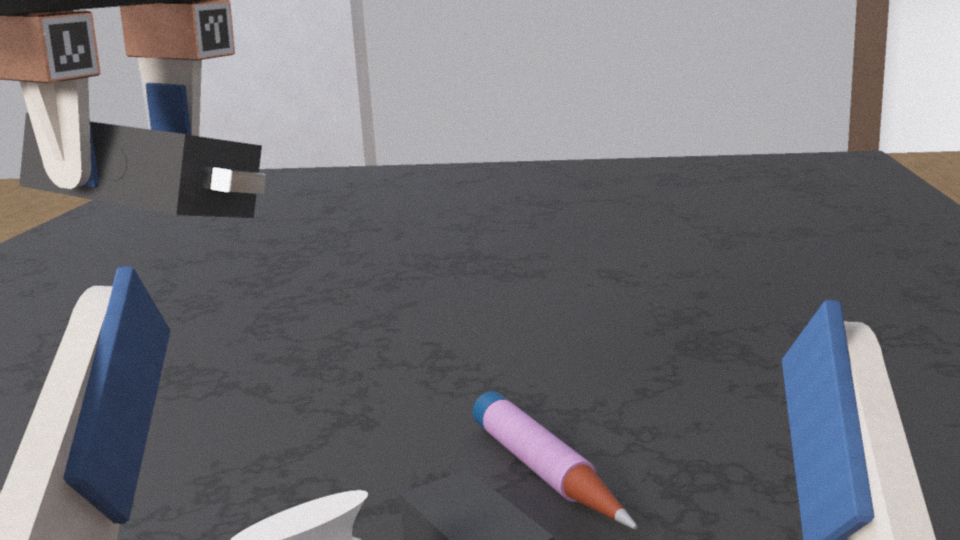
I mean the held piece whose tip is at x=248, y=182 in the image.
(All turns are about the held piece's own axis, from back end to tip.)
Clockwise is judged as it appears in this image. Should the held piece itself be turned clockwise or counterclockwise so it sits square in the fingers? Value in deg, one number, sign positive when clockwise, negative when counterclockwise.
-15.7
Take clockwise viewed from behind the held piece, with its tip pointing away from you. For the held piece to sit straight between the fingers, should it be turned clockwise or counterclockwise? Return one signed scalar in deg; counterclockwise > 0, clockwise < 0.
-15.7
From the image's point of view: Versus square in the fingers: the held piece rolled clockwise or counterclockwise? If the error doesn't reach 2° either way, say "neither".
clockwise
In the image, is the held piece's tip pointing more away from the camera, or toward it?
toward
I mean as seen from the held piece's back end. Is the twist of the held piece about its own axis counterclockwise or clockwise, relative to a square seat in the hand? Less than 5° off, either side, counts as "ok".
counterclockwise
